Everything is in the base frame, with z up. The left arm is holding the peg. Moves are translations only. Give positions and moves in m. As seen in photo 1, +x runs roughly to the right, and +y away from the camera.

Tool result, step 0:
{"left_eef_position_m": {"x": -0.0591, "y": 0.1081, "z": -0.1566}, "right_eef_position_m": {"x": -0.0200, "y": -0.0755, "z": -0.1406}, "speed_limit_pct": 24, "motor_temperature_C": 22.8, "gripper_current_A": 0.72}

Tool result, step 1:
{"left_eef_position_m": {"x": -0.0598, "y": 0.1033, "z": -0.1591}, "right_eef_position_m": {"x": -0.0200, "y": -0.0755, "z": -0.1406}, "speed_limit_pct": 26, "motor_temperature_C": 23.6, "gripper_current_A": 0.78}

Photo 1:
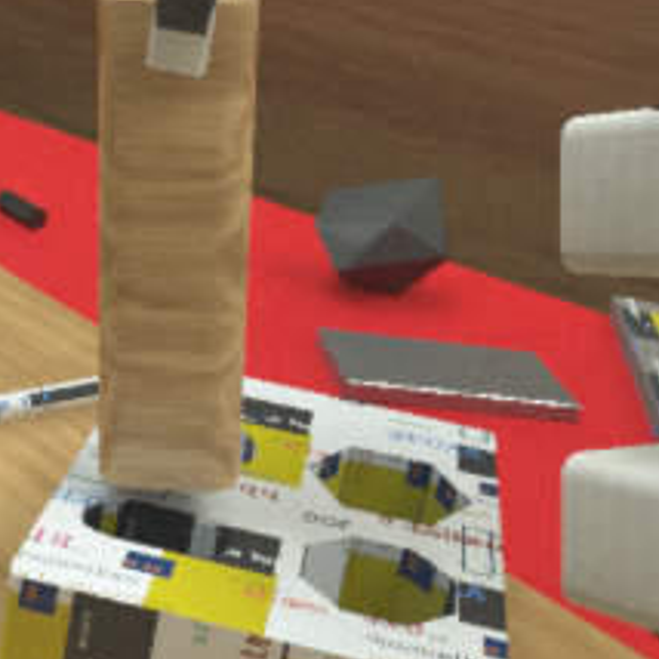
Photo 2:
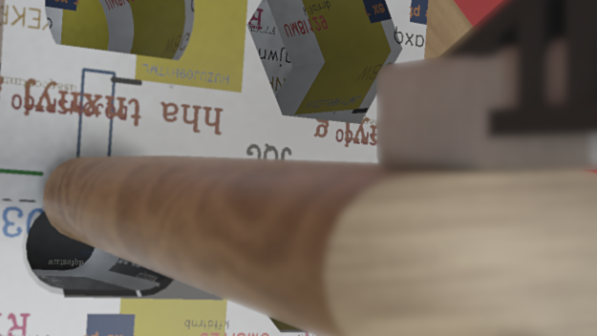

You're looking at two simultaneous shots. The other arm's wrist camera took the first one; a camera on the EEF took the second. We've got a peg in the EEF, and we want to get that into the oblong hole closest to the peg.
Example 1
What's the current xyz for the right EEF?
{"x": -0.0200, "y": -0.0755, "z": -0.1406}
